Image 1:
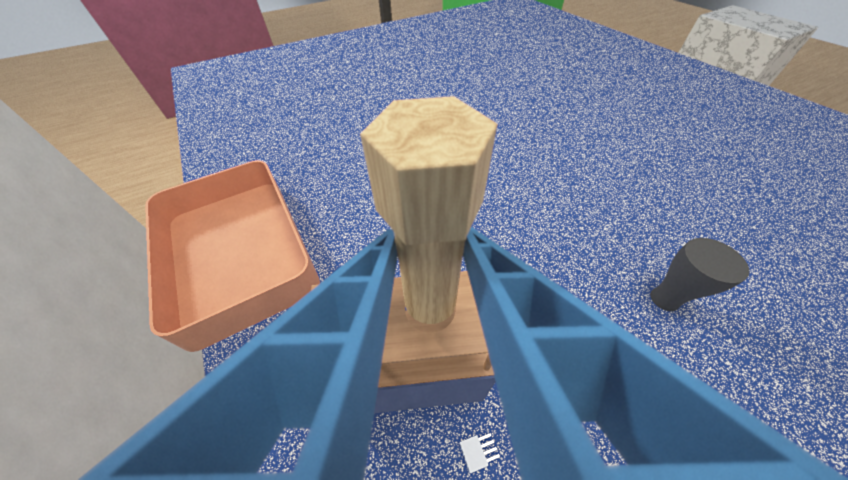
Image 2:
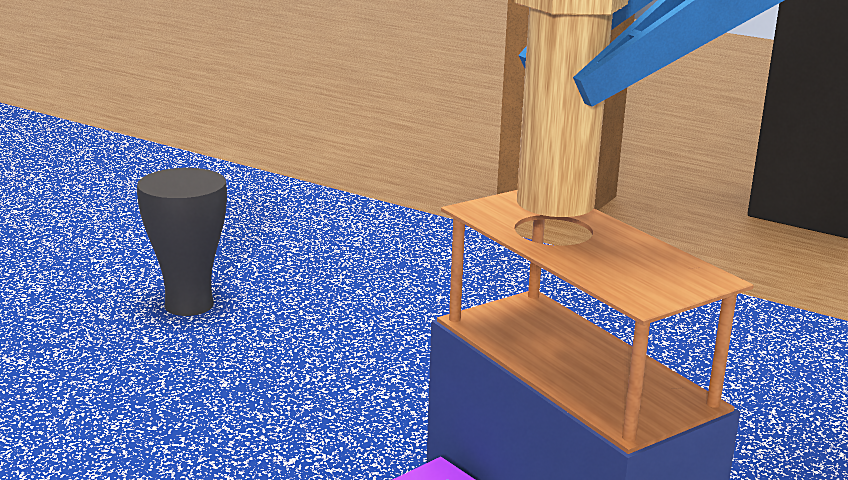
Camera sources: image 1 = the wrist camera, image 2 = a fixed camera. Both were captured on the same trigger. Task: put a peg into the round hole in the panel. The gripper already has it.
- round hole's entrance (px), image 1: (430, 308)
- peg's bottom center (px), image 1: (430, 299)
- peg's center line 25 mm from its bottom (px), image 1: (430, 277)
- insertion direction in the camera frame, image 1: [0.02, 0.62, 0.79]
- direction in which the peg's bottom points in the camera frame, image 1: [0.02, 0.62, 0.79]
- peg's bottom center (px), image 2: (555, 202)
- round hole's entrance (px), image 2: (553, 229)
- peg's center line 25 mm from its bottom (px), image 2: (560, 141)
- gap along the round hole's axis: 11.6 mm
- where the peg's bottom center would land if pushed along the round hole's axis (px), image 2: (553, 229)
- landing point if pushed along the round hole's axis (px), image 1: (430, 308)

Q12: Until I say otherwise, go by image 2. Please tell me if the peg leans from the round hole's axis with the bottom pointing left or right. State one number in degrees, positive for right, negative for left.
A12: 0
